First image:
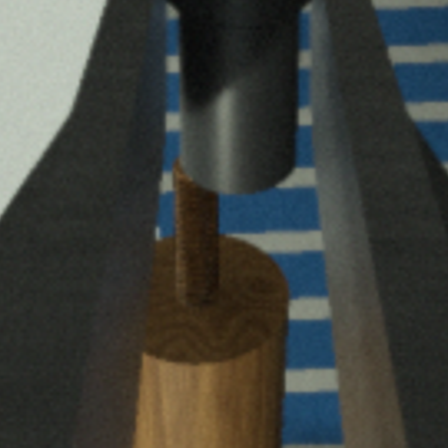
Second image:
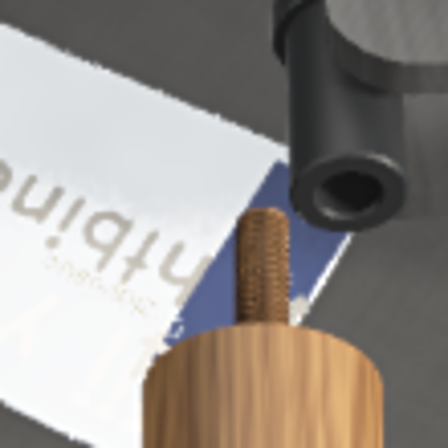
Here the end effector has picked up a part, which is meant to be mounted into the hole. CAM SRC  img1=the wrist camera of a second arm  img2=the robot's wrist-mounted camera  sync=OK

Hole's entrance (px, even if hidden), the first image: (238, 160)
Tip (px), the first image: (195, 164)
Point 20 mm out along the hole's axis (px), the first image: (238, 292)
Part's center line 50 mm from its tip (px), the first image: (200, 442)
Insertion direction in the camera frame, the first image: [0.00, -0.91, -0.42]
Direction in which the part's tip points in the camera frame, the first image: [0.00, -0.90, -0.44]
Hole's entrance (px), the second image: (349, 196)
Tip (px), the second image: (262, 223)
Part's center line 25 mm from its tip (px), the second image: (261, 423)
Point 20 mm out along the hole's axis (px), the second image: (356, 345)
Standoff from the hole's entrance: 8 mm
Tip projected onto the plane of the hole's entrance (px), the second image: (261, 164)
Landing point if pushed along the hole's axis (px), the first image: (194, 111)
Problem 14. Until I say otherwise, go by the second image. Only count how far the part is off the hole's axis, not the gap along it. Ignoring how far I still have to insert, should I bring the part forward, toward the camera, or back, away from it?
I should bring it back.
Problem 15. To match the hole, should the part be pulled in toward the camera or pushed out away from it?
Pushed out
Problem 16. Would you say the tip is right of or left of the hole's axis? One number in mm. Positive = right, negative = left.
-10
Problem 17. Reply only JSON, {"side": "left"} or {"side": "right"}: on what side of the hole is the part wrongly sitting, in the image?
{"side": "left"}
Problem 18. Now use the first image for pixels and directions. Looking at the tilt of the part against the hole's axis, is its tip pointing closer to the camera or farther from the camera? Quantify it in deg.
Closer, 1°
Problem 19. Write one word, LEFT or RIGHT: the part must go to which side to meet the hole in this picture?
RIGHT
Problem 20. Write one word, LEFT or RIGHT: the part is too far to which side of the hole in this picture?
LEFT
